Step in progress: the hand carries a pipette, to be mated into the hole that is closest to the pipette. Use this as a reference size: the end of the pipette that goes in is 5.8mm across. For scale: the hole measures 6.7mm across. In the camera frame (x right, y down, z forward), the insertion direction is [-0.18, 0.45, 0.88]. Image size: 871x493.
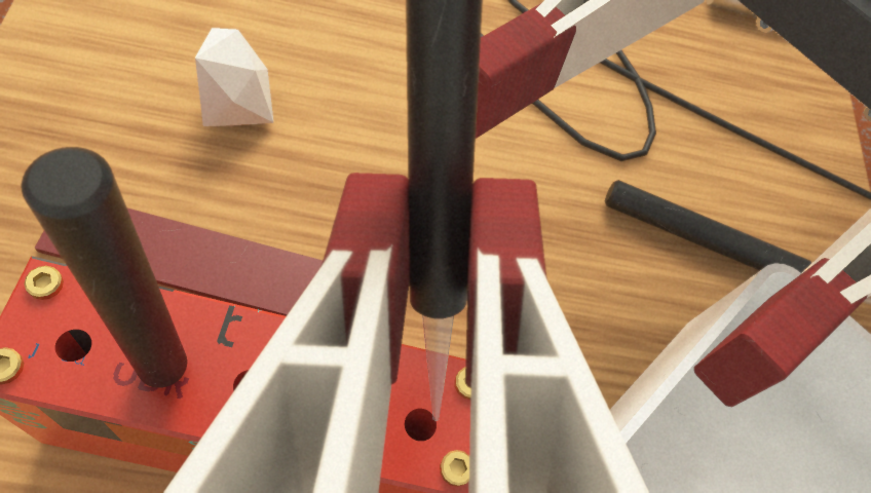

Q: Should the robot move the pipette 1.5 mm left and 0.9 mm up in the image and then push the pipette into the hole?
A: No. Swing the pipette's upper end 9° right and 26° down in the image, pivoting on its lower end. Then make that move, and guide it straight in.
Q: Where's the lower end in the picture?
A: (436, 418)
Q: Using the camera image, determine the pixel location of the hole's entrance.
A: (420, 424)
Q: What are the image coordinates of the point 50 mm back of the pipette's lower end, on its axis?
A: (440, 200)
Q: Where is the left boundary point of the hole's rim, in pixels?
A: (404, 423)
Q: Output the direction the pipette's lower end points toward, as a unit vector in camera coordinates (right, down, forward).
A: [-0.01, 0.80, 0.61]
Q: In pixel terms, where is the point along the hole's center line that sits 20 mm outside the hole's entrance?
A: (438, 399)
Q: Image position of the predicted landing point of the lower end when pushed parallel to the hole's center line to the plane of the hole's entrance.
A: (427, 429)
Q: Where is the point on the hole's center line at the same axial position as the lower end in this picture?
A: (428, 413)
